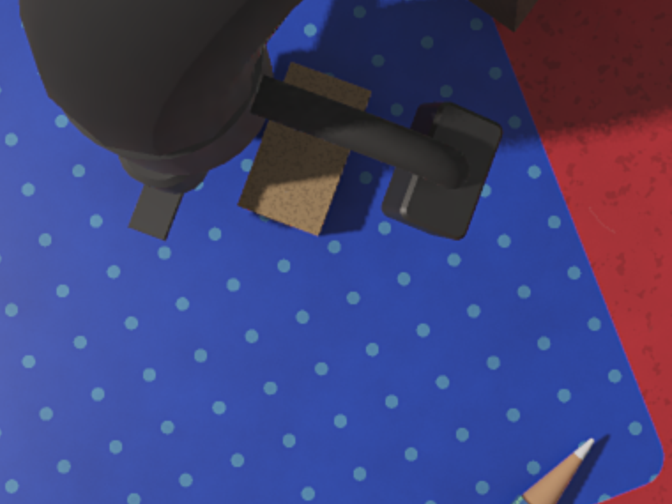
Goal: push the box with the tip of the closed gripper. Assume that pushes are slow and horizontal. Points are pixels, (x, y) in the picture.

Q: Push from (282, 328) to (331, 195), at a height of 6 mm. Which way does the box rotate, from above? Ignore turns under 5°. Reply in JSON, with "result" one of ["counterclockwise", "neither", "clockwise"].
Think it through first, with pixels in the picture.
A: In the picture, it goes mostly up.
The center of mass is at (305, 149).
The push's line passes right of the center of mass.
Pushing up, right of the center of mass, turns it counterclockwise.
Answer: {"result": "counterclockwise"}
